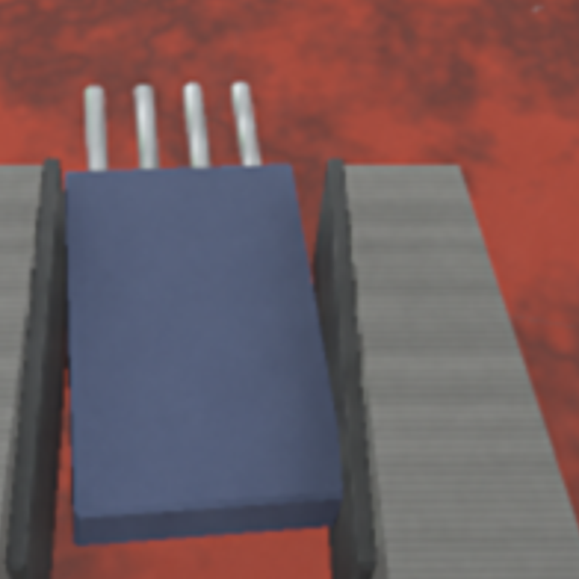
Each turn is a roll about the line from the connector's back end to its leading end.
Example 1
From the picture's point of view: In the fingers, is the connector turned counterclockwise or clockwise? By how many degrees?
5° clockwise
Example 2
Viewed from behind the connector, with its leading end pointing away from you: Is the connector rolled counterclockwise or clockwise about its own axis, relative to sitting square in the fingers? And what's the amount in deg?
5° clockwise
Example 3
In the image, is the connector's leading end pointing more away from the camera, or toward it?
Away
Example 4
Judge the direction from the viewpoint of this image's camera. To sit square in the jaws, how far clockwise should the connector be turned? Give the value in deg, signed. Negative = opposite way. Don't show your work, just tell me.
-5
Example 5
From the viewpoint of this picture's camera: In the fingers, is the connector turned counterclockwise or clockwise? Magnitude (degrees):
5° clockwise
